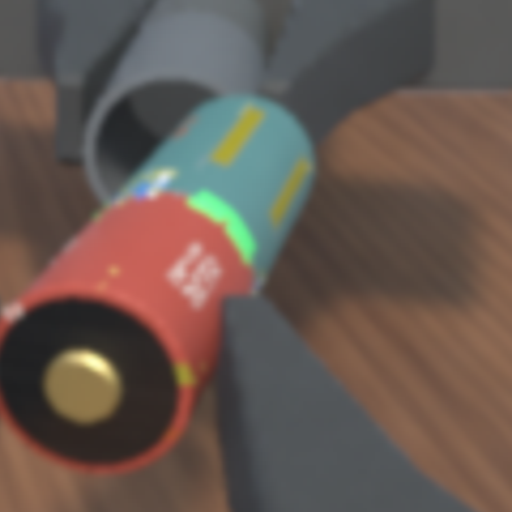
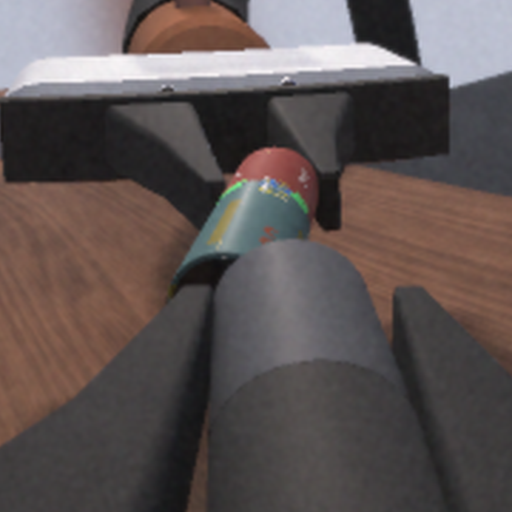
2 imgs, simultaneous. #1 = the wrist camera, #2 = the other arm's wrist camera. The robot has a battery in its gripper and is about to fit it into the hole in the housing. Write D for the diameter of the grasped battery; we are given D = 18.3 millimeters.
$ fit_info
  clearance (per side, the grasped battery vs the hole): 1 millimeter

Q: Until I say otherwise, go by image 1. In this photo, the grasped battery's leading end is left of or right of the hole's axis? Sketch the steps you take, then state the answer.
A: Tip at [243, 163], hole at [171, 153]
Gap along the axis ≈ 2.3 mm
Pushed straight in, it lands at [243, 158]
Its miss has a component of 71.5 px right
Scale that way ≈ 7.75 px/mm
Offset = 71.5 / 7.75 = 9.2 mm
So: Right
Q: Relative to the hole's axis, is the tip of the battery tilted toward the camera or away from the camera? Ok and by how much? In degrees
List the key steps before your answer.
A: If it were straight, the battery would be seen about 18° from end-on
It's seen about 21° from end-on
Its back end leans 21 - 18 = 3° away from the camera, so its tip points toward the camera
So: Toward, 3 degrees
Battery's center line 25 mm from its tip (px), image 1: [197, 229]
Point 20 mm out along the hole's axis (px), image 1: [156, 203]
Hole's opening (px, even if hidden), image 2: [291, 311]
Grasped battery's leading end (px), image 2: [226, 309]
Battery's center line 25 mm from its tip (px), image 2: [250, 252]
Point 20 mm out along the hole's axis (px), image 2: [283, 263]
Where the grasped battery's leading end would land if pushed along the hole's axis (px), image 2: [226, 315]
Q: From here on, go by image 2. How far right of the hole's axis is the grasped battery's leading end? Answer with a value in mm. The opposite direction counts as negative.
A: -9.3
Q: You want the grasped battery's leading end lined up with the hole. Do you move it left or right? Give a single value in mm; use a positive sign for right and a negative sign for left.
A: 9.3
